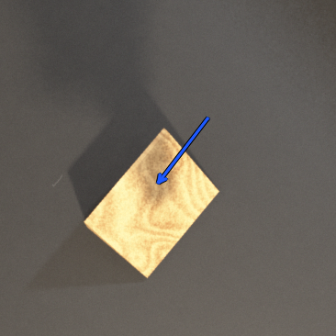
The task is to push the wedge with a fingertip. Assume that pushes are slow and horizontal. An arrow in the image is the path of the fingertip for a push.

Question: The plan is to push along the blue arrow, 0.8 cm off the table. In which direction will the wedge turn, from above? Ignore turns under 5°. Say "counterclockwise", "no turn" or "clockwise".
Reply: no turn
